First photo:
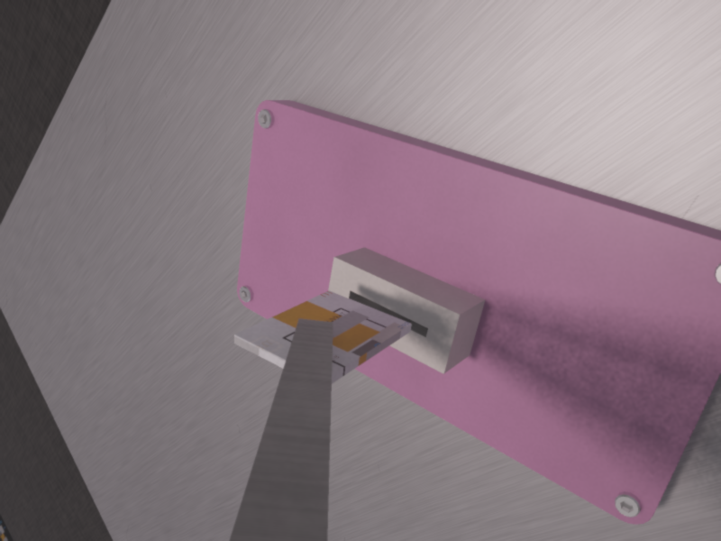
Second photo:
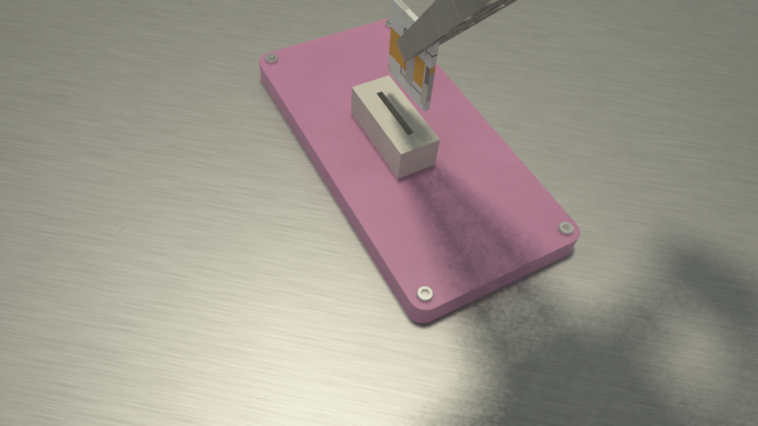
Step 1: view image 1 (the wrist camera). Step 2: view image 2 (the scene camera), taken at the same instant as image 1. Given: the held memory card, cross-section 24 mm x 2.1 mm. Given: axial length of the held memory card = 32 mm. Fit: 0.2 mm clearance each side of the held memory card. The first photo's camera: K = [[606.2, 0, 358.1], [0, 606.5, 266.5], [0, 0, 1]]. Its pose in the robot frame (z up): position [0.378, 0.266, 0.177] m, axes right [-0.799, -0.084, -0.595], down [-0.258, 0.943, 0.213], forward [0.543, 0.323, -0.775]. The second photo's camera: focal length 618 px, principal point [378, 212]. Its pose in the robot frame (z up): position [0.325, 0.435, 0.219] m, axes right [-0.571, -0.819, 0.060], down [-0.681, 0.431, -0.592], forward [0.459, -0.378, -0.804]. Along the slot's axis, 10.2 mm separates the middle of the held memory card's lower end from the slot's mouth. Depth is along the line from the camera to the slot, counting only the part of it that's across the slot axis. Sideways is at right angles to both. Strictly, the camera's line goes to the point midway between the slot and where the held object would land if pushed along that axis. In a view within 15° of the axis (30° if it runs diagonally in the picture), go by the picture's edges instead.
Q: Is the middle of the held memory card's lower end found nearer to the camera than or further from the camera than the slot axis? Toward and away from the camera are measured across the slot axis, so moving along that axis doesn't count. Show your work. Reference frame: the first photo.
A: The first photo: leading end at [368, 310], slot at [386, 313]
The second photo: leading end at [408, 90], slot at [394, 112]
Let g be the gap along the axis, d the offset away from the first photo's camera, and s the offset downward in the first photo
s ≈ -2.5 mm
In the first photo it looks 3.6 mm out along the axis: 0.62 g + 0.78 d + 0.01 s = 3.6
In the second photo it looks 3.9 mm across the axis (right is positive): -0.98 d - 0.2 s = 3.9
Solving: g = 10.2 mm, d = -3.5 mm
Answer: Nearer
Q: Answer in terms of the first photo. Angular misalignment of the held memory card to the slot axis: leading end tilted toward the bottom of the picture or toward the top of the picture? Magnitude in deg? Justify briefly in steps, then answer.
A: Leading end at [368, 310]
30 mm back along its center line: [283, 357]
If it were straight, that would be at [281, 350]
The difference has a component of 7.1 px toward the bottom of the picture
At about 5.02 px/mm, that's 7.1 / 5.02 = 1.4 mm
Its back end leans asin(1.4 / 30) = 3° that way, so its leading end points toward the top of the picture
Answer: Up, 3 deg
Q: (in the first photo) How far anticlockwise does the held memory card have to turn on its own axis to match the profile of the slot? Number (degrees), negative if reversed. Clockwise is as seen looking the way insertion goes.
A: -4
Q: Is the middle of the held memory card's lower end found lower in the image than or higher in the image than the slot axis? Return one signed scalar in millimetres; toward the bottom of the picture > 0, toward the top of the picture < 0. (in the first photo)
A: -2.5
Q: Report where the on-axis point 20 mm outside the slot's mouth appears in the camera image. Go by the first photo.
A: [337, 336]
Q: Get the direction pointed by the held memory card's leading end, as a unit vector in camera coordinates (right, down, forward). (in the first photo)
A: [0.58, -0.26, 0.77]
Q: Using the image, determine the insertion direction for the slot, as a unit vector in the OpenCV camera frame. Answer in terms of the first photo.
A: [0.59, -0.21, 0.78]
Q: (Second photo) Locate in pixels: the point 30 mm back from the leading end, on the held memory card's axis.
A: [415, 23]
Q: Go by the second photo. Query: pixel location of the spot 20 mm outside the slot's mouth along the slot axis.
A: [399, 71]
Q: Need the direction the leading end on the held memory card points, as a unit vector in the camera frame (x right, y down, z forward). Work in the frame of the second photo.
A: [-0.04, 0.56, 0.83]
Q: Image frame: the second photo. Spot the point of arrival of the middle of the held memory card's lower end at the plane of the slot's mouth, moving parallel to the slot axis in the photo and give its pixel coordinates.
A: [405, 110]
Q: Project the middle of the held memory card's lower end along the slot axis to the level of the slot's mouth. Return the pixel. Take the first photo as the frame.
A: [392, 299]
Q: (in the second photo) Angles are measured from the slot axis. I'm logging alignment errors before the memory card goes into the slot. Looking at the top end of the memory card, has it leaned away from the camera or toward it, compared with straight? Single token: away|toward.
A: toward
